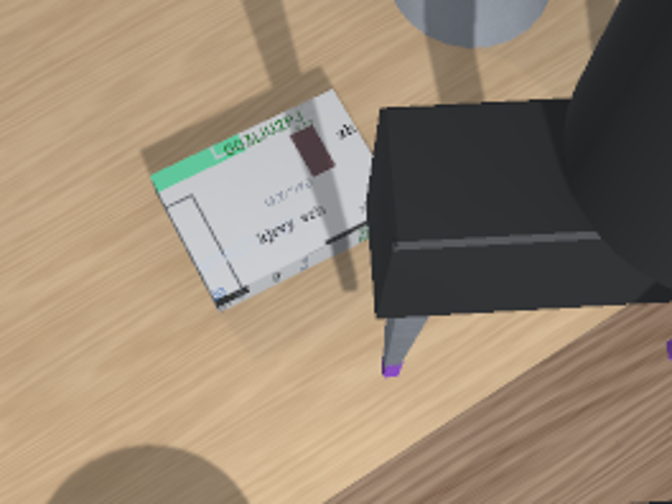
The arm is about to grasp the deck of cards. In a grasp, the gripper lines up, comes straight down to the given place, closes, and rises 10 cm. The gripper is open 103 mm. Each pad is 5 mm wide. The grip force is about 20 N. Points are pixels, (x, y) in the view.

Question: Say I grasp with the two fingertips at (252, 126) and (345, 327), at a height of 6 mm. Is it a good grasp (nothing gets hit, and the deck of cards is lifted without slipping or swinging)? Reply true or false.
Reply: true
